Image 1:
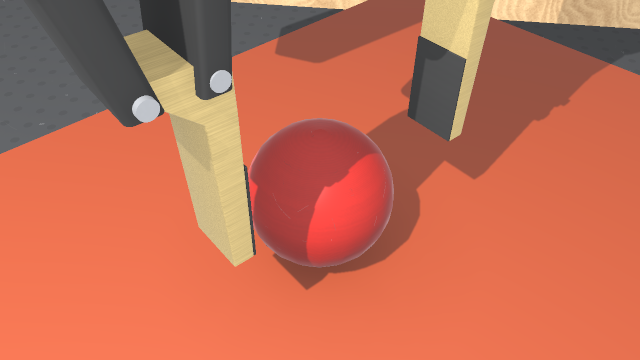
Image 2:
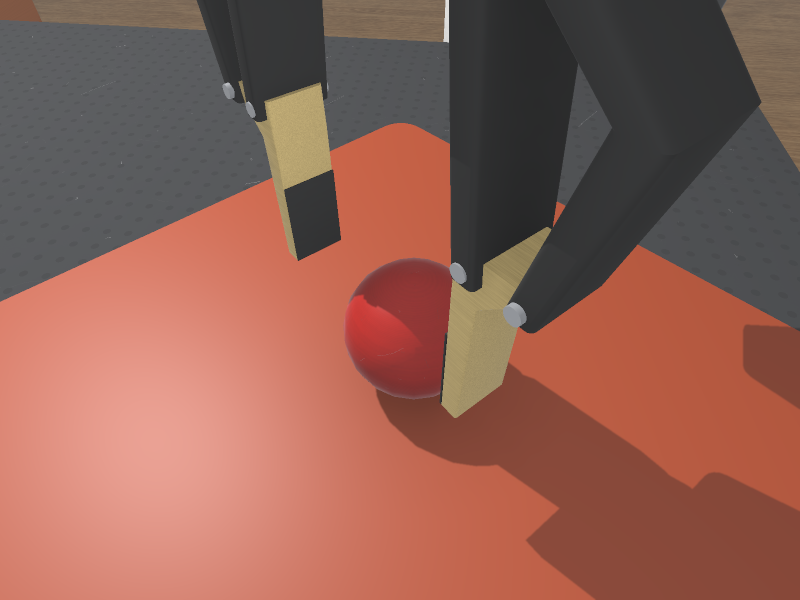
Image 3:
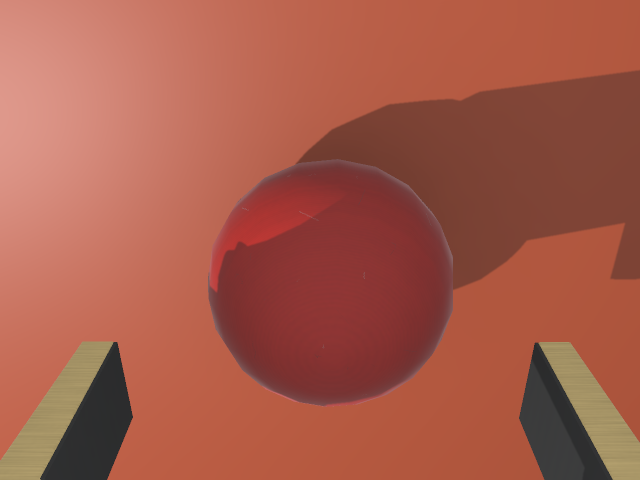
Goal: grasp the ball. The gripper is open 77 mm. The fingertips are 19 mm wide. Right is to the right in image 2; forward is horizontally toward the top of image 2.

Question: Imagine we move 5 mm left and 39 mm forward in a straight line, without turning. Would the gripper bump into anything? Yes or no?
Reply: Yes
